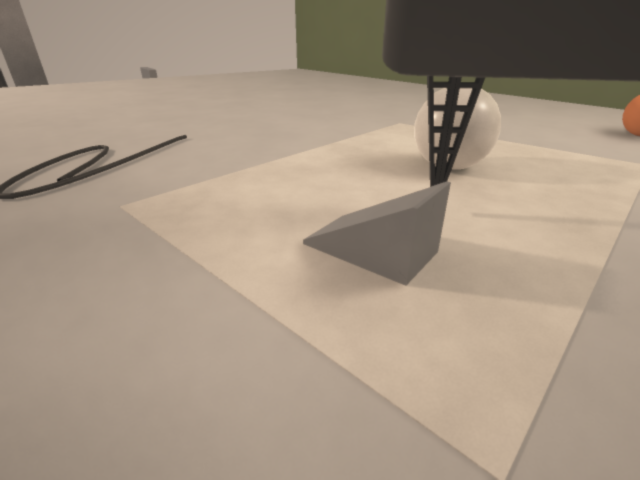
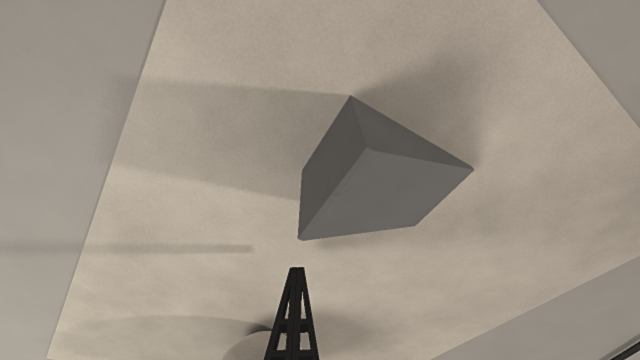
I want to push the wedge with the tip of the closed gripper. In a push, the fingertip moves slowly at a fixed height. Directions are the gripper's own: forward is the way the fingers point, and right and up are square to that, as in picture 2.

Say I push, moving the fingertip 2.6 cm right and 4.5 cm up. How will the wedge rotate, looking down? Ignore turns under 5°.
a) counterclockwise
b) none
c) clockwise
b

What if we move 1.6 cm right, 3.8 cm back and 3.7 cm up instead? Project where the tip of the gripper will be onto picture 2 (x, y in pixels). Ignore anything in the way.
(335, 298)
